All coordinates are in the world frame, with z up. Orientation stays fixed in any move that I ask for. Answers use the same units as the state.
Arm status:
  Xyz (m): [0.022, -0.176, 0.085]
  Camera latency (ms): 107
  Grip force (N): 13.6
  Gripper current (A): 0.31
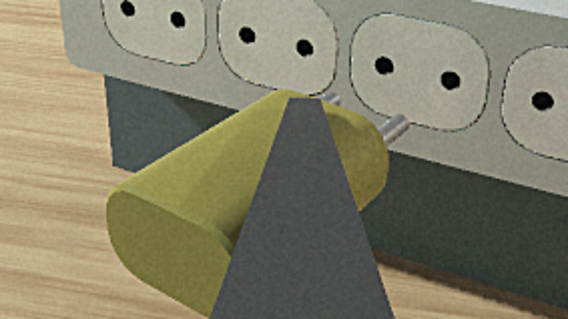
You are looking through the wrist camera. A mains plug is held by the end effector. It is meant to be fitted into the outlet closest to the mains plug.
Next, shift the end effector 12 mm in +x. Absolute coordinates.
[0.034, -0.176, 0.085]
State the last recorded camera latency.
107 ms
